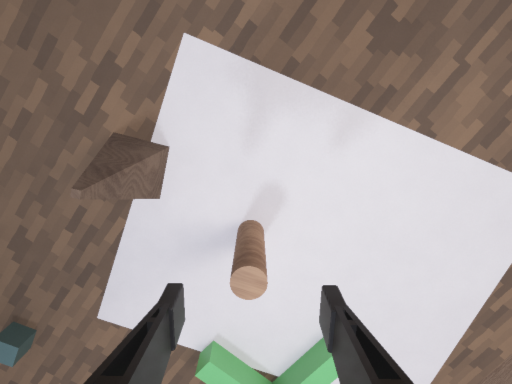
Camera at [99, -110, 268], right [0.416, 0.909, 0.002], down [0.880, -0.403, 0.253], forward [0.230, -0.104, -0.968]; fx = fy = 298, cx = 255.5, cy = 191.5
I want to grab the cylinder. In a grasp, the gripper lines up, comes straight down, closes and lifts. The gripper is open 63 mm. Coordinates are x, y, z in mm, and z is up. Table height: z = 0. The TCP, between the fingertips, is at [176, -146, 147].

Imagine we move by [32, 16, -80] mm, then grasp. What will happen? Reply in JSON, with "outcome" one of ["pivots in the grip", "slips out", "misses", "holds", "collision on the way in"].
{"outcome": "collision on the way in"}
